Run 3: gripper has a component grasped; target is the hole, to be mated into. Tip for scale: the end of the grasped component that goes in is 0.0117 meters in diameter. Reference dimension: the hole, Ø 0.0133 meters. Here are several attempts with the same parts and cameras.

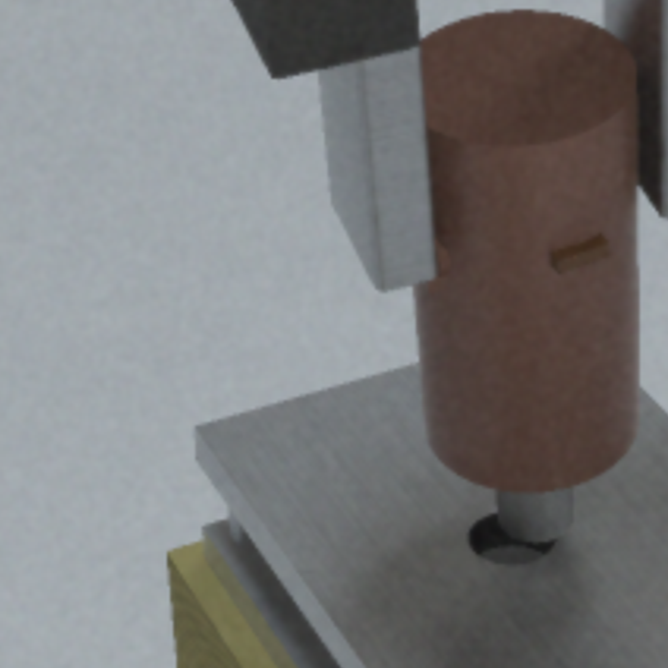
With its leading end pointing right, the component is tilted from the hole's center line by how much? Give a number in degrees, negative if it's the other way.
2.1
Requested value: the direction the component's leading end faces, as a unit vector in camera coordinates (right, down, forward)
[0.03, 0.78, 0.62]
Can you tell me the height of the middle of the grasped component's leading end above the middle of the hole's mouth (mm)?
3.1

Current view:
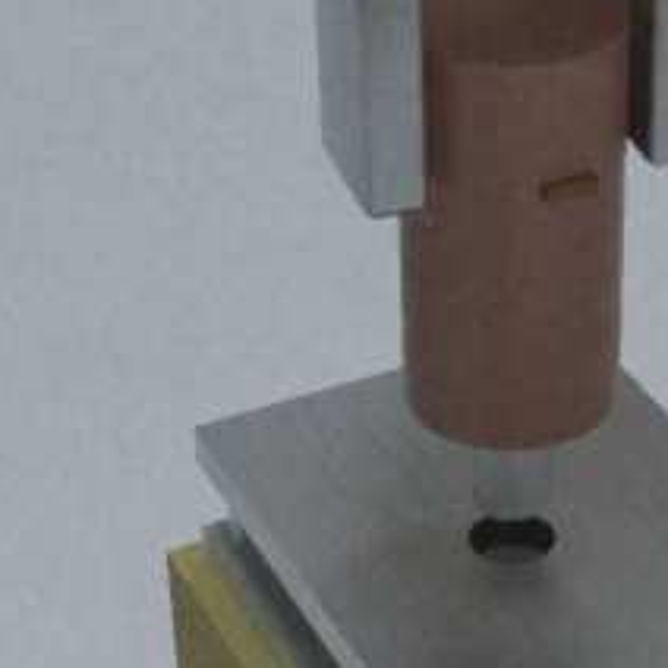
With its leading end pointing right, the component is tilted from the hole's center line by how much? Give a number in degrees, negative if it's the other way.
0.0
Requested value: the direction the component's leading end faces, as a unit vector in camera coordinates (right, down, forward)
[-0.01, 0.85, 0.53]
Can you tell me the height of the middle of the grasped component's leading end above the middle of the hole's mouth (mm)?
7.5

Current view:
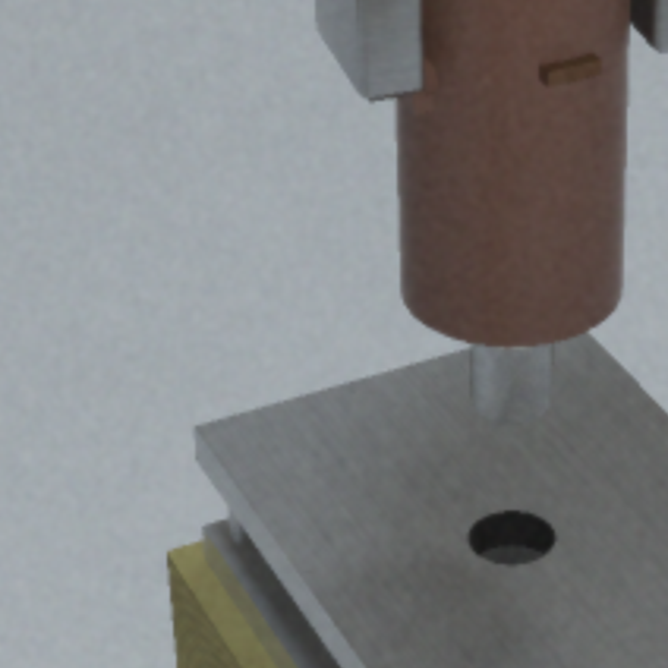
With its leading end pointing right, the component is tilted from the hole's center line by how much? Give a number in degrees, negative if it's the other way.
0.0
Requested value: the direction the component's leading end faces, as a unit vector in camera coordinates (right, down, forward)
[-0.01, 0.85, 0.53]
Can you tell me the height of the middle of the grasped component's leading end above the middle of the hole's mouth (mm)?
25.0

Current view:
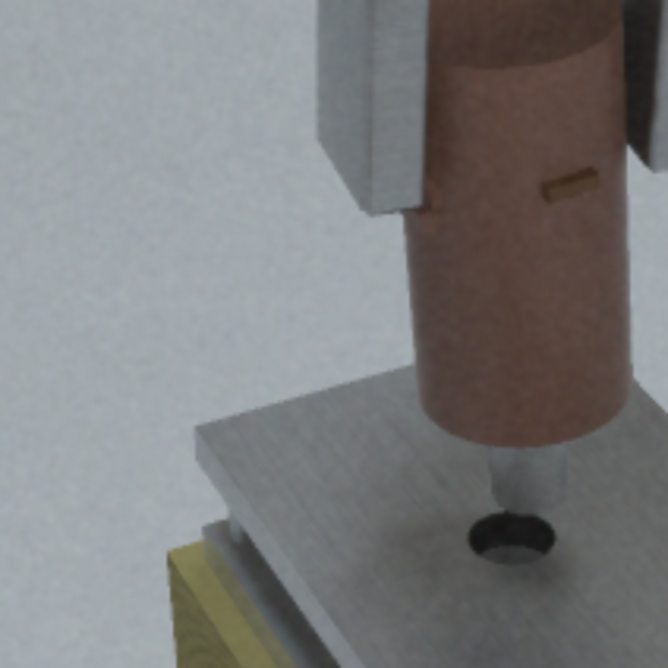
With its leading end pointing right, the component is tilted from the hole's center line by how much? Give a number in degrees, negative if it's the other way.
2.7
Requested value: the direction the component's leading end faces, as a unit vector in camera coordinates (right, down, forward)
[0.04, 0.84, 0.54]
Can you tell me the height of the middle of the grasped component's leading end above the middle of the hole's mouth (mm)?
6.9

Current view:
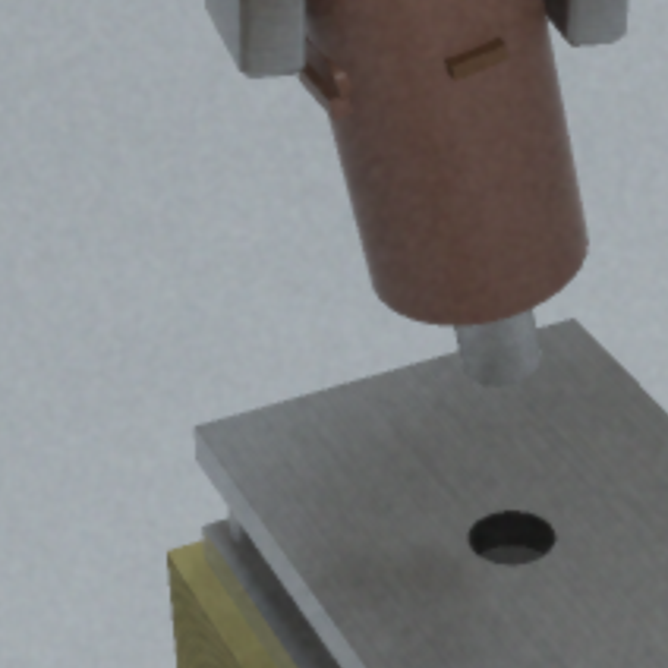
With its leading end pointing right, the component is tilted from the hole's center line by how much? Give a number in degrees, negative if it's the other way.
9.6
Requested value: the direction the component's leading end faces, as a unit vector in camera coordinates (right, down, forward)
[0.16, 0.78, 0.60]
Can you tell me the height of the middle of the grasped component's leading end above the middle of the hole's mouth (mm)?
29.0

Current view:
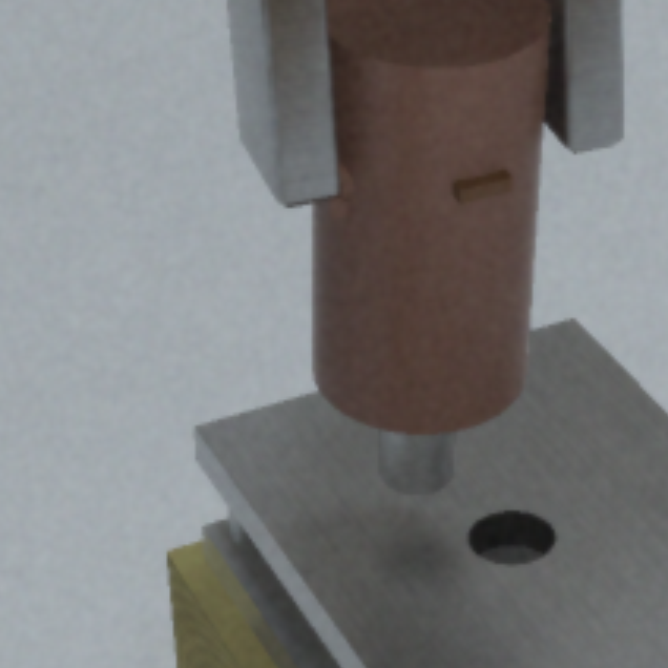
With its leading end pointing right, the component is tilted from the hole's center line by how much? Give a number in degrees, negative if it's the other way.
-2.8
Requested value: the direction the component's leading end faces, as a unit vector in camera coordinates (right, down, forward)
[-0.06, 0.81, 0.58]
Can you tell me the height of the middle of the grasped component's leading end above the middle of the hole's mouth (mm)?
8.2

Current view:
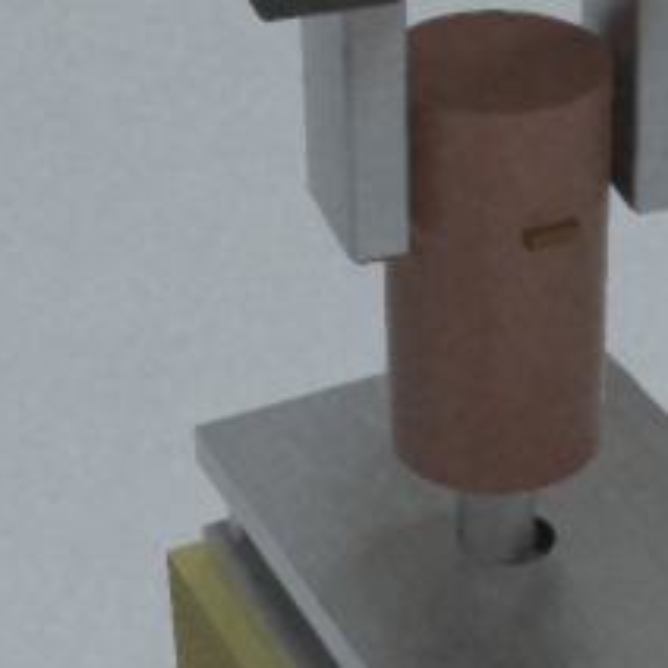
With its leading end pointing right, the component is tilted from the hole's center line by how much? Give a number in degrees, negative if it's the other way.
-0.2
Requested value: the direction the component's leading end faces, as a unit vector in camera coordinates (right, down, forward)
[-0.01, 0.86, 0.51]
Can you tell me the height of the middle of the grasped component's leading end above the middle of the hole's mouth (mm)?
0.2

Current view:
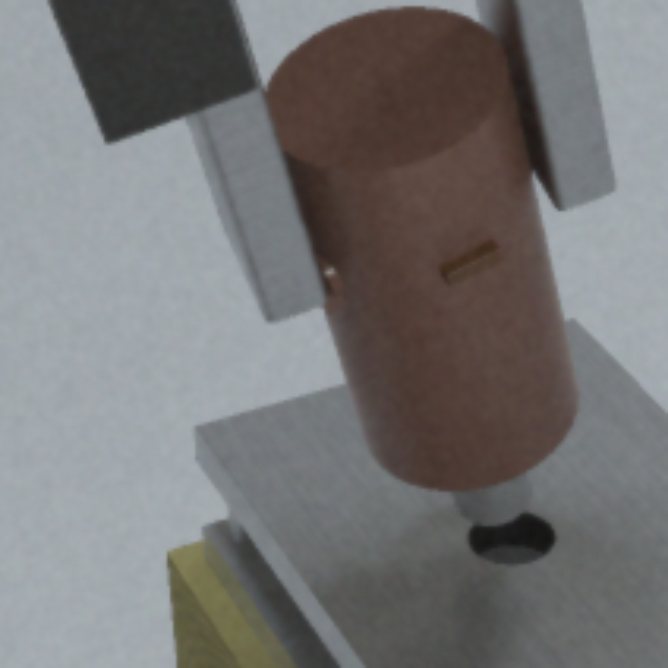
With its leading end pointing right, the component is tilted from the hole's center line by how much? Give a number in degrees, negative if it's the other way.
9.6
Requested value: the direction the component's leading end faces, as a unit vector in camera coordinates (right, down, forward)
[0.16, 0.71, 0.69]
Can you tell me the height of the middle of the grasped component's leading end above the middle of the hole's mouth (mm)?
10.1
